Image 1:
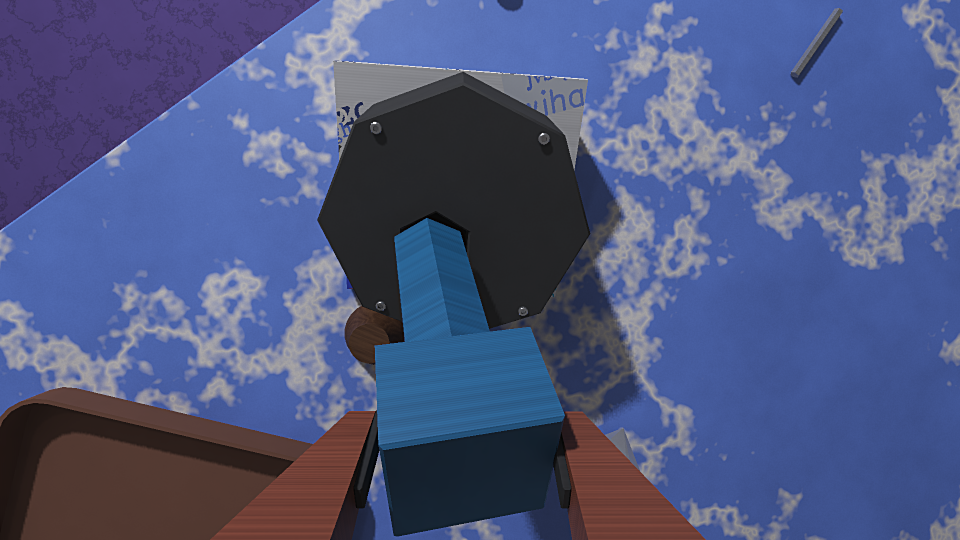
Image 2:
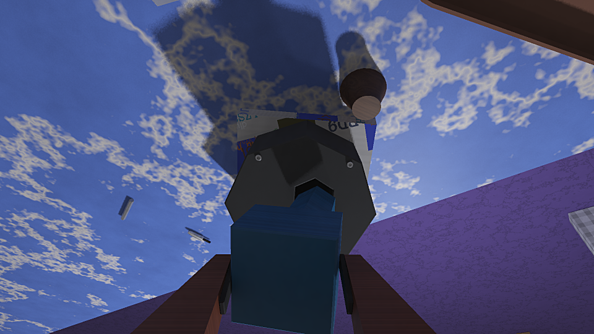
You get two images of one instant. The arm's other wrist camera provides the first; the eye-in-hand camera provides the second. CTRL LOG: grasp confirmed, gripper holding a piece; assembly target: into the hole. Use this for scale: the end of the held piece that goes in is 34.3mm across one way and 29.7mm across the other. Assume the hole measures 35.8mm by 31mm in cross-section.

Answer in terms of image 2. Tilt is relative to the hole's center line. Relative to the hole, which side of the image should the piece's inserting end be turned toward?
Left

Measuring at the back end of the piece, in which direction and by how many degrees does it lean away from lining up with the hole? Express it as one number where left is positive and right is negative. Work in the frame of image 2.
+8.6°

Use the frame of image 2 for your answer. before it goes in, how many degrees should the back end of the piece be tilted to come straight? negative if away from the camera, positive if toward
-12.0°

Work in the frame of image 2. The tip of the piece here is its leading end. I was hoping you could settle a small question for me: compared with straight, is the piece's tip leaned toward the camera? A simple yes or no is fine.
No

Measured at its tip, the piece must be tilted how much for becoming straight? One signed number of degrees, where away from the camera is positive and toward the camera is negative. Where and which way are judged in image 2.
-12.0°

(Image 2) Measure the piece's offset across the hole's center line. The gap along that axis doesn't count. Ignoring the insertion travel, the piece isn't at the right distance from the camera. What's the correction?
Bring it closer to the camera.

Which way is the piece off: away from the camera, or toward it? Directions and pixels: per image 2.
away

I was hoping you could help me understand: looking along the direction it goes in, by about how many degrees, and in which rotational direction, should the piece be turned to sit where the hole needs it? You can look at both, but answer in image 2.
3.3° clockwise

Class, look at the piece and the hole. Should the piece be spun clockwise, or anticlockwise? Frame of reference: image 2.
clockwise

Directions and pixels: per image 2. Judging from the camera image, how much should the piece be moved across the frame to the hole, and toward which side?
3 mm toward the left

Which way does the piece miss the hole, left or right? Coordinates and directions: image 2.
right
